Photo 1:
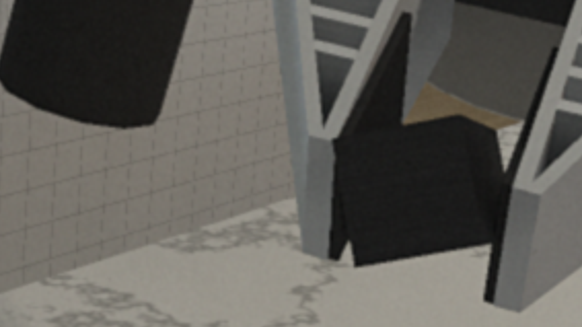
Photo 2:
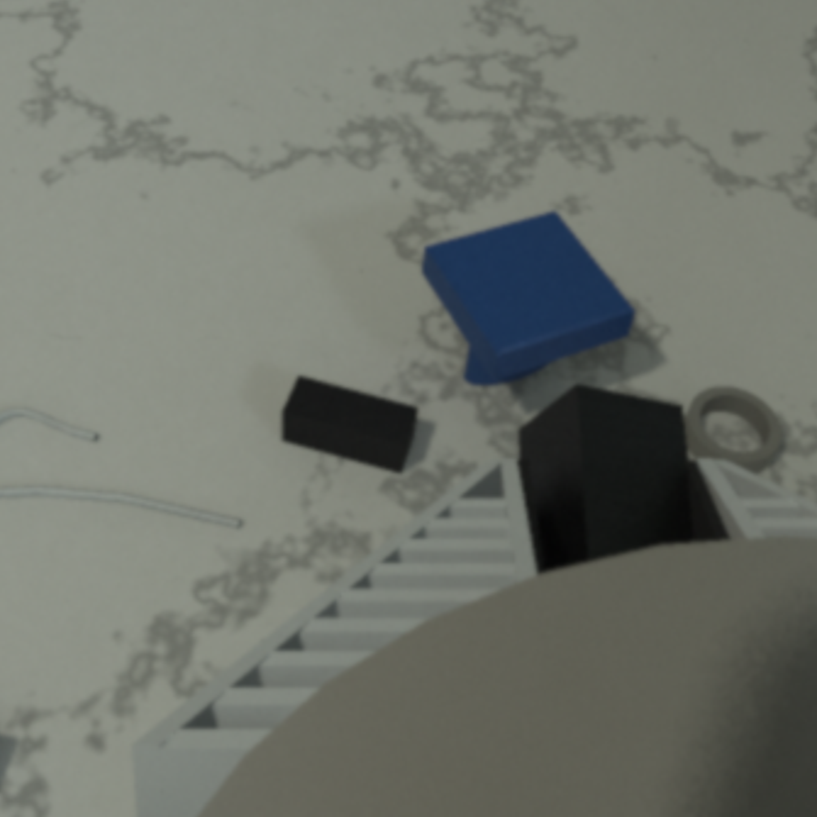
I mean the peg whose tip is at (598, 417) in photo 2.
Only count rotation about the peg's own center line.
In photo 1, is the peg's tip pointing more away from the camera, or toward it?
Toward
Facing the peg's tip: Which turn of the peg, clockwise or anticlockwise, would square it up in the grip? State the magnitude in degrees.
25° clockwise
